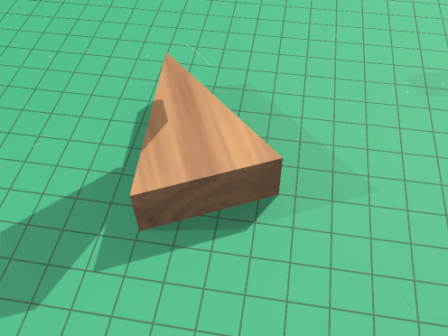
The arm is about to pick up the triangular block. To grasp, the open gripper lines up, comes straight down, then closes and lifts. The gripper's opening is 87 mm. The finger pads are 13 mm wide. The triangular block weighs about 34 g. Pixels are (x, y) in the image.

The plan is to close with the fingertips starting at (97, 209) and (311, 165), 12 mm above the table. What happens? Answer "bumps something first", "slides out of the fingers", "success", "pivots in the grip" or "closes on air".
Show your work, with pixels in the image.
Way in: clear.
The fingers overlap it by 13 mm from their tips.
Width at the pads: 58 mm
Once gripped, the pads press on it head-on.
Weight: about 34 g
Center of mass: (193, 147), 23 mm horizontally from the middle of where it's gripped
The pads can hold that.
Answer: success
